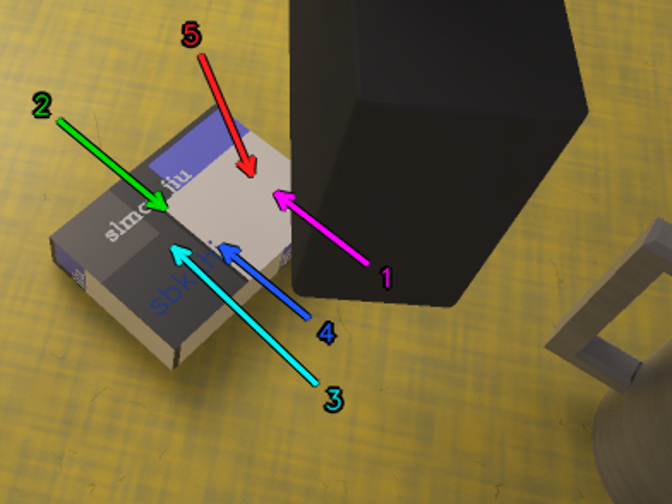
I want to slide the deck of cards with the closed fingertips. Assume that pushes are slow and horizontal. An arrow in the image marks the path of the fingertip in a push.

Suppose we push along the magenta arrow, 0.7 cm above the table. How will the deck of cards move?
It slides, and turns counterclockwise by about 30° (seen from above).
